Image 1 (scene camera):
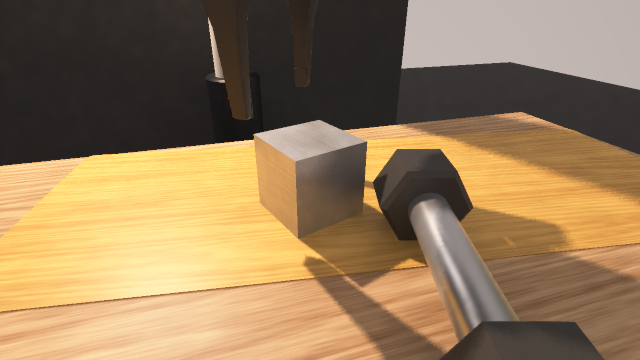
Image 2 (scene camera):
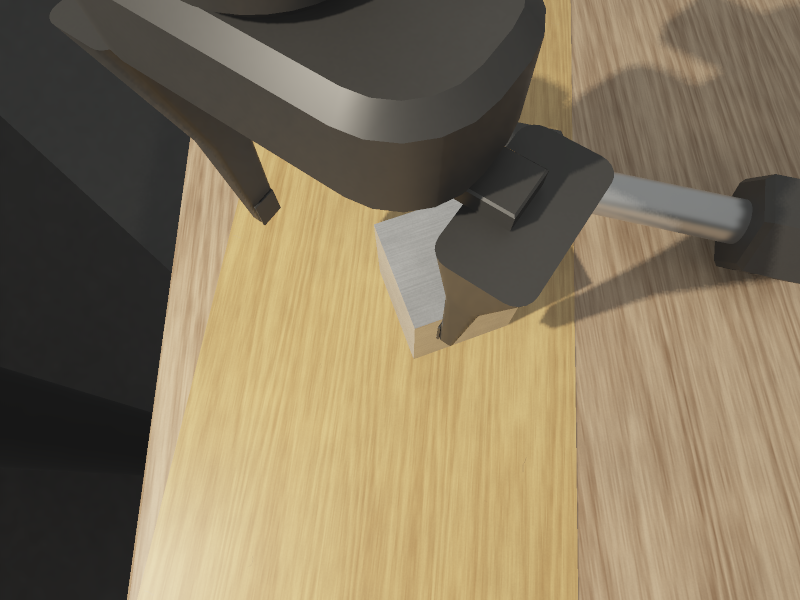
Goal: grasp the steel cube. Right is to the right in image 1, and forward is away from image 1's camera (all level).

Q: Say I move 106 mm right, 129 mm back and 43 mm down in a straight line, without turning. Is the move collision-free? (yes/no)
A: no
